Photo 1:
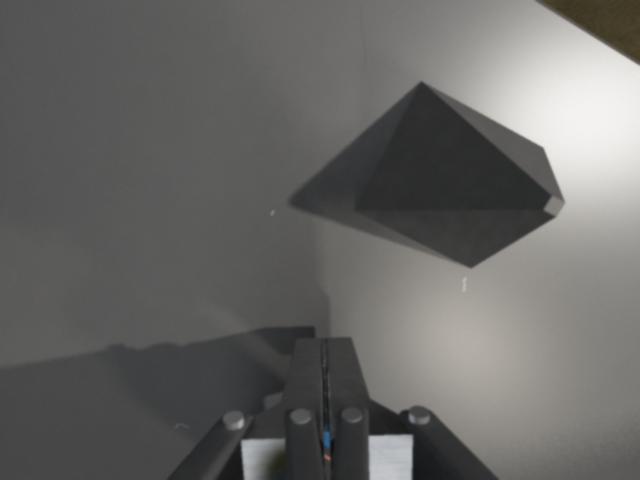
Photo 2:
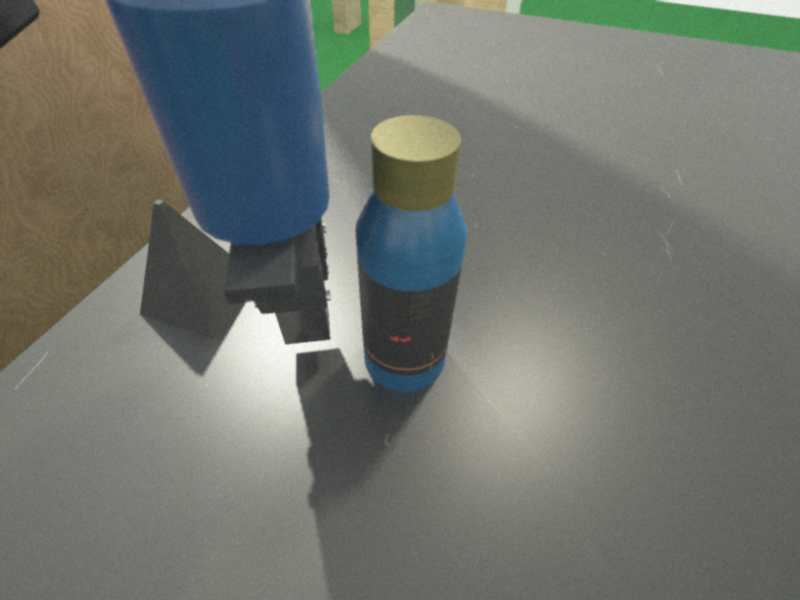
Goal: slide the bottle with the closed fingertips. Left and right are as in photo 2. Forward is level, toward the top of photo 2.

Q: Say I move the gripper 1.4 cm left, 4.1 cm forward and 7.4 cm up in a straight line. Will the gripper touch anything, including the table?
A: No.
